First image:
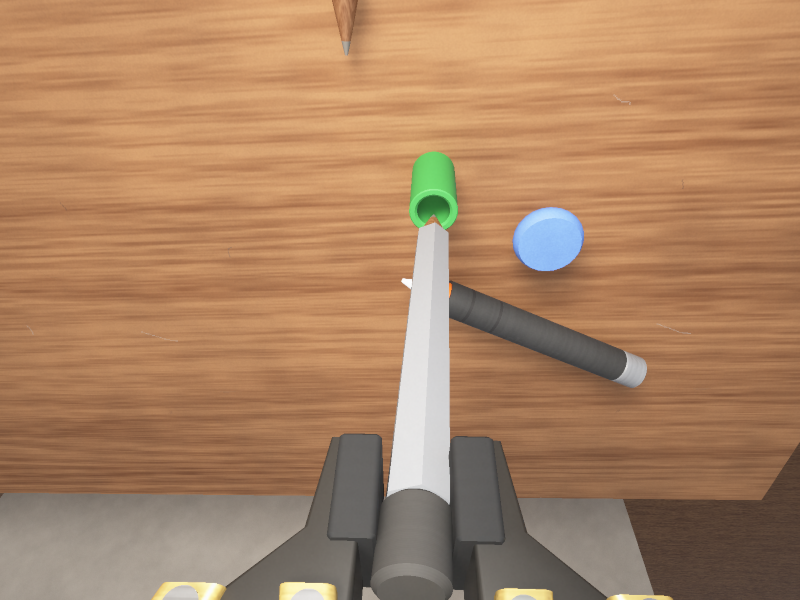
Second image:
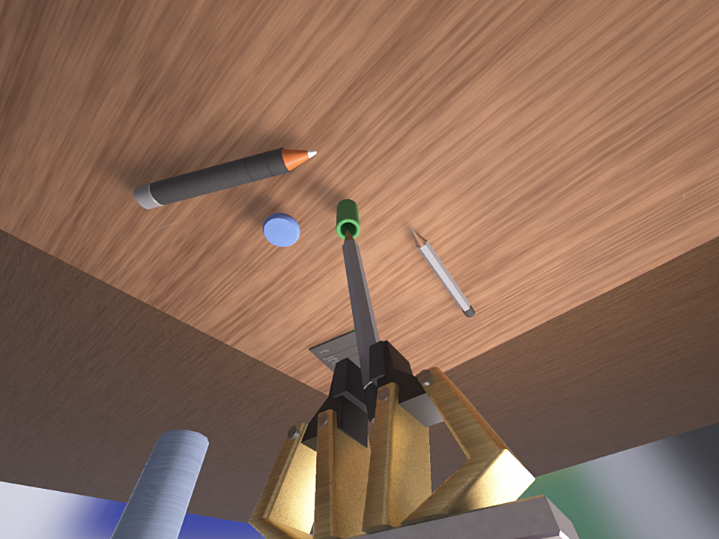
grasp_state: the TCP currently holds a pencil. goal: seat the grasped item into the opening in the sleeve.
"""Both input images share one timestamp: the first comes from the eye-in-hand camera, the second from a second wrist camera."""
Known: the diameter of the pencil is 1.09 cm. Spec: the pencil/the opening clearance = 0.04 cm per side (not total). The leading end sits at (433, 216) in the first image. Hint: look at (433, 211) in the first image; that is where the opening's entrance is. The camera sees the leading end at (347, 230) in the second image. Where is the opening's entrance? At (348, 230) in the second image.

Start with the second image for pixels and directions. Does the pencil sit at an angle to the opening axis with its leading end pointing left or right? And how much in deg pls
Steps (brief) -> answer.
Leading end at (347, 230)
50 mm back along its center line: (356, 277)
If it were straight, that would be at (348, 273)
The difference has a component of 7.5 px right
At about 1.75 px/mm, that's 7.5 / 1.75 = 4.3 mm
Its tail end leans asin(4.3 / 50) = 5° that way, so its leading end points left
So: Left, 5°
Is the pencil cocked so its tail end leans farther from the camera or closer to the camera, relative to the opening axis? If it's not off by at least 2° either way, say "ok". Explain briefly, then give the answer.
If it were straight, the pencil would be seen about 29° from end-on
It's seen about 33° from end-on
Its tail end leans 33 - 29 = 4° farther from the camera, so its leading end points closer to the camera
So: Farther
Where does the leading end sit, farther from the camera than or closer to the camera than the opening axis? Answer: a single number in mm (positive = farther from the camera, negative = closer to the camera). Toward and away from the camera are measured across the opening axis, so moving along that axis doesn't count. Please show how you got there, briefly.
The second image: leading end at (347, 230), opening at (348, 230)
The first image: leading end at (433, 216), opening at (433, 211)
Let g be the gap along the axis, d the offset away from the second image's camera, and s the offset to the right in the second image
s ≈ -0.6 mm
In the second image it looks 0.2 mm out along the axis: 0.48 g + 0.88 d = 0.2
In the first image it looks 1.4 mm out along the axis: 0.46 g - 0.68 d - 0.57 s = 1.4
Solving: g = 1.5 mm, d = -0.6 mm
So: -0.6
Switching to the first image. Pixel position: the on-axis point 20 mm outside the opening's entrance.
(433, 241)
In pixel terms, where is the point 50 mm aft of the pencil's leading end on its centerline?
(429, 287)
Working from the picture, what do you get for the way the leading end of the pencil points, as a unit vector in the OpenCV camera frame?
[0.08, -0.51, 0.86]
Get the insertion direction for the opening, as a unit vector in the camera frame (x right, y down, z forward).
[0.05, -0.60, 0.80]
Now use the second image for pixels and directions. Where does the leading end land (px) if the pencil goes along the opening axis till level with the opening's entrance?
(347, 229)
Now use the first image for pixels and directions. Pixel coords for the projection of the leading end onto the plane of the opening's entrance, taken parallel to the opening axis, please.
(433, 213)
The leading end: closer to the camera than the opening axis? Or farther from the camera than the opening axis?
Farther
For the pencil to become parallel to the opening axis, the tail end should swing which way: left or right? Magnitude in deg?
Right, 1°
